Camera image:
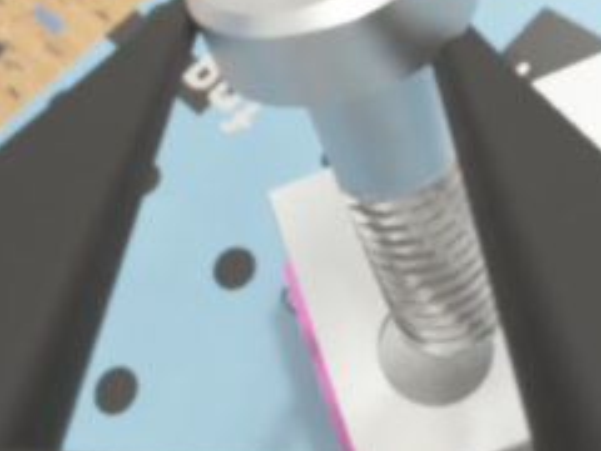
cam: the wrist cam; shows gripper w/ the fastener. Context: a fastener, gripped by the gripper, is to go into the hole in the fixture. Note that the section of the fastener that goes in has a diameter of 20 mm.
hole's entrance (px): (434, 346)
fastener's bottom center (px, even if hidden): (451, 310)
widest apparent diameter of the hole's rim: 118 px
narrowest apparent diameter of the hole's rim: 116 px
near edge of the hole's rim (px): (454, 403)
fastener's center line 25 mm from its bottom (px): (413, 206)
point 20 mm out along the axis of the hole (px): (418, 305)
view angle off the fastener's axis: 41.0°
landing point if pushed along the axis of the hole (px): (462, 343)
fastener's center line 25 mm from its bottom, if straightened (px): (431, 249)
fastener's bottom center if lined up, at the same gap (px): (421, 313)
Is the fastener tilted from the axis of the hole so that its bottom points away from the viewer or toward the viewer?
toward
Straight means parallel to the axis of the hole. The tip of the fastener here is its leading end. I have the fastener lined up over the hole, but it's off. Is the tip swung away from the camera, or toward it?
Toward the camera.
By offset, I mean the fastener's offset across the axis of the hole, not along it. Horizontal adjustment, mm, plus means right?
-5.0 mm
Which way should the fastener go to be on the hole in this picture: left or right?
left
